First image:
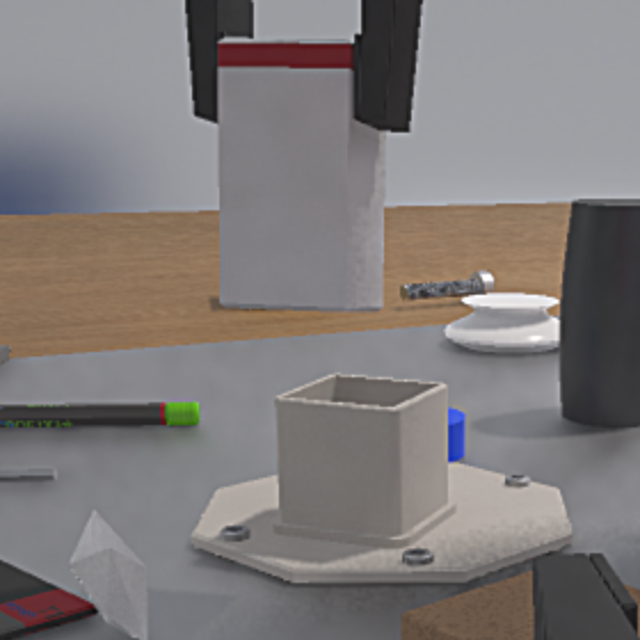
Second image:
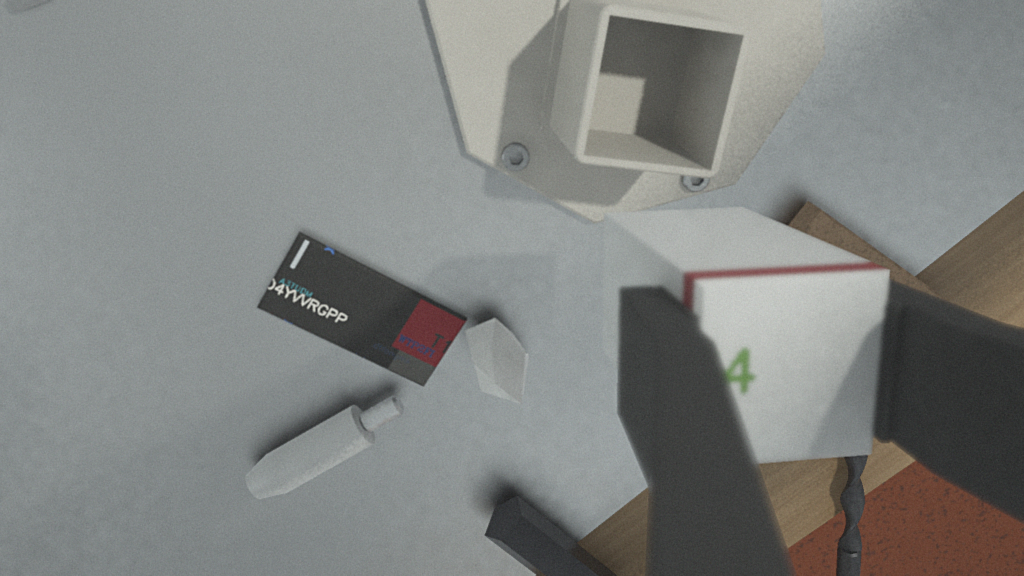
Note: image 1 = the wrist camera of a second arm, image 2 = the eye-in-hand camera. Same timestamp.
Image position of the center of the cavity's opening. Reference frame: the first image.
(363, 390)

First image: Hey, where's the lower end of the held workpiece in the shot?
(303, 309)

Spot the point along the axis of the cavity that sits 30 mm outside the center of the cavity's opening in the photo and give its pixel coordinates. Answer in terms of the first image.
(360, 255)

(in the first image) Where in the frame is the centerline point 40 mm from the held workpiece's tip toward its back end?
(305, 102)

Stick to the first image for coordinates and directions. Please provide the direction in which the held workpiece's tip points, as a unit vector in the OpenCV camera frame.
[-0.04, 0.98, 0.18]

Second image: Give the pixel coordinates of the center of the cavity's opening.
(662, 96)

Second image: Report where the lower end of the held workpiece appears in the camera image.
(670, 277)

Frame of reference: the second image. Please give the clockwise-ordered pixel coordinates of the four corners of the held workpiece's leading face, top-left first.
(607, 216), (735, 211), (729, 335), (606, 343)

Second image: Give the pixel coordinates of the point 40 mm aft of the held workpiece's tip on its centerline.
(759, 348)

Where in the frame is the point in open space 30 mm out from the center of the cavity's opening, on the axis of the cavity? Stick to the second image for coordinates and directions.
(716, 130)

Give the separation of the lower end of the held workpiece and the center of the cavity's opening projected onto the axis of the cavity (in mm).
22.3 mm

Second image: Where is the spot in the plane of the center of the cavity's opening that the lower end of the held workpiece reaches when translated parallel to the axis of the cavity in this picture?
(638, 237)

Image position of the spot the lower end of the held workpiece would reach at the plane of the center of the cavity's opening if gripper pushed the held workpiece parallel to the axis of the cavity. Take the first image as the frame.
(307, 417)

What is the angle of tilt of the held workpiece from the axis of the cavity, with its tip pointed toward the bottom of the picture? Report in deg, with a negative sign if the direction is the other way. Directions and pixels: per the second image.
8.1

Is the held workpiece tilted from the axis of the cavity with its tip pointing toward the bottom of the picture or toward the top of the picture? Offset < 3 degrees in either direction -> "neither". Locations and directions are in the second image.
Down

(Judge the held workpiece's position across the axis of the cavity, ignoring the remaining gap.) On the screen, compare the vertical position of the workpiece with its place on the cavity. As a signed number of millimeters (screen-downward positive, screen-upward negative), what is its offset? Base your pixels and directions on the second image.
+28.9 mm

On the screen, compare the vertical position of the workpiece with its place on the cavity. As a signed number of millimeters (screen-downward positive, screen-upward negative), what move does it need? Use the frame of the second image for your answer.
-28.9 mm

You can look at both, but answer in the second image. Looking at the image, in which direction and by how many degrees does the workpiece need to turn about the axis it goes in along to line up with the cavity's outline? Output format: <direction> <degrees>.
clockwise 8.7

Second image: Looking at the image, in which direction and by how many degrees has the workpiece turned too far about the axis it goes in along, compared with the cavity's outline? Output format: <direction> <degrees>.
counterclockwise 8.7

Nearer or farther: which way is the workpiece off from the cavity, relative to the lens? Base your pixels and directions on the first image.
Nearer

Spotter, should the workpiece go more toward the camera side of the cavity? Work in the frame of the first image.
No
